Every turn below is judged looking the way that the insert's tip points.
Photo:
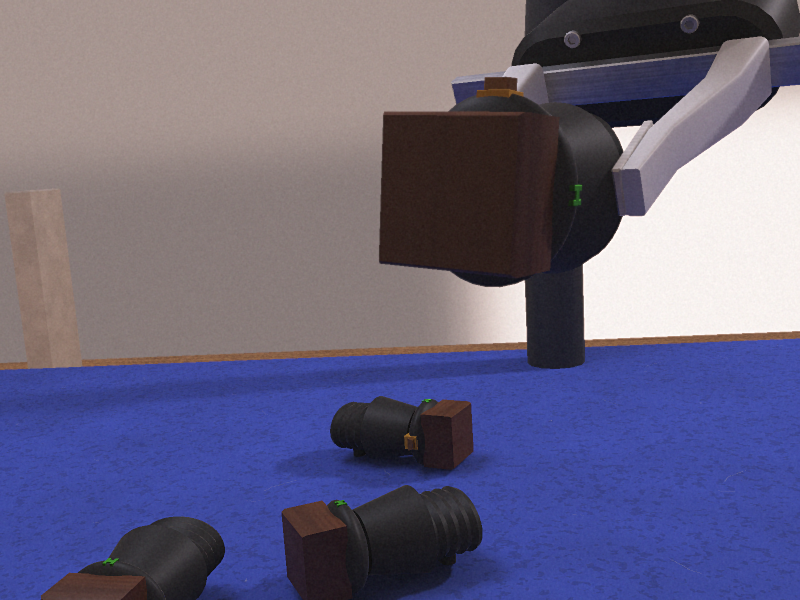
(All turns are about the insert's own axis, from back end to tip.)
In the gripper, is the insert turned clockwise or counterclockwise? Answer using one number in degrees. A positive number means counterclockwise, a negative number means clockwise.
4.8
